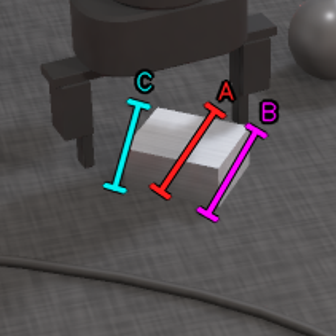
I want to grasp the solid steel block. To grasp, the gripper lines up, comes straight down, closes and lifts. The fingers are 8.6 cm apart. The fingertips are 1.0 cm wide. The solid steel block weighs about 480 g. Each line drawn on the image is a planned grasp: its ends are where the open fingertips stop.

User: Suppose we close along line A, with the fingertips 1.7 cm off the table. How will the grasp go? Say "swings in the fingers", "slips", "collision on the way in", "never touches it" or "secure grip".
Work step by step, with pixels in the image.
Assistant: Open fingertips: (160, 191) and (215, 110)
Way in: clear.
The fingers overlap it by 0.8 cm from their tips.
Width at the pads: 4.5 cm
Once gripped, the pads press on it head-on.
Weight: about 480 g
Center of mass: (187, 156), 0.1 cm horizontally from the middle of where it's gripped
The pads can hold that.
Answer: secure grip
